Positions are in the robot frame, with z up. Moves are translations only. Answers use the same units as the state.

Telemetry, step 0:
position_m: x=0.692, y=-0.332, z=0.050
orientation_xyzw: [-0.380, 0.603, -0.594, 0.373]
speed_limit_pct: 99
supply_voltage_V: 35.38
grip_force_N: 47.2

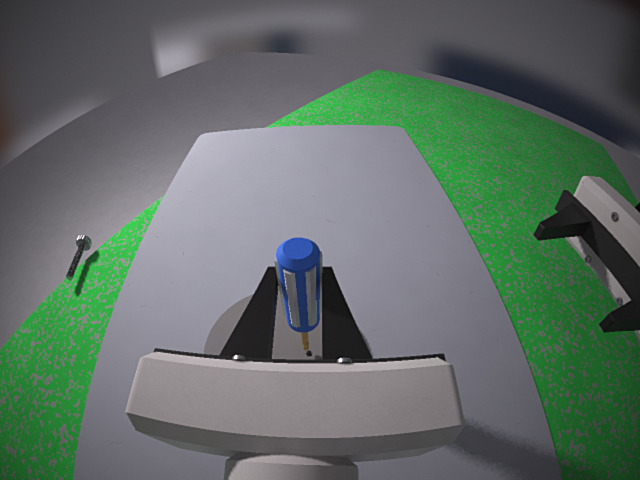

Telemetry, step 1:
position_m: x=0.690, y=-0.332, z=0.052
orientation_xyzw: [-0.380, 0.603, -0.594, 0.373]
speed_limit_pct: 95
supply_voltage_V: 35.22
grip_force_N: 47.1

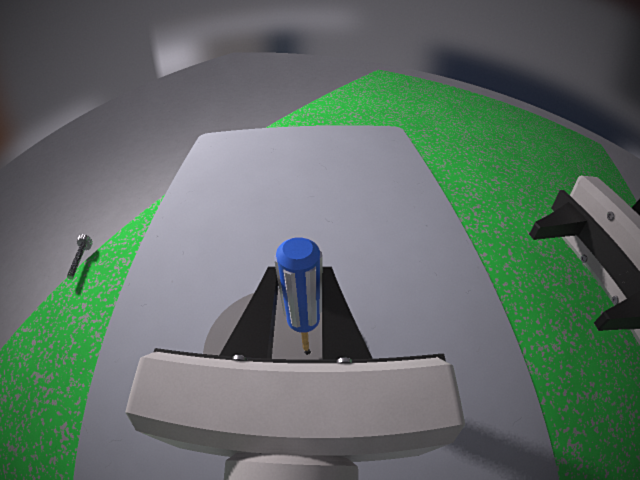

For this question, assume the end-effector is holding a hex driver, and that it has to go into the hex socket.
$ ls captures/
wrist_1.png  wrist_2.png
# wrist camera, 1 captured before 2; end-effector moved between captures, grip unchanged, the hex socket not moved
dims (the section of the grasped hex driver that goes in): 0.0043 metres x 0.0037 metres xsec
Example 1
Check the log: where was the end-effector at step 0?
x=0.692, y=-0.332, z=0.050
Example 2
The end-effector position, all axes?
x=0.690, y=-0.332, z=0.052
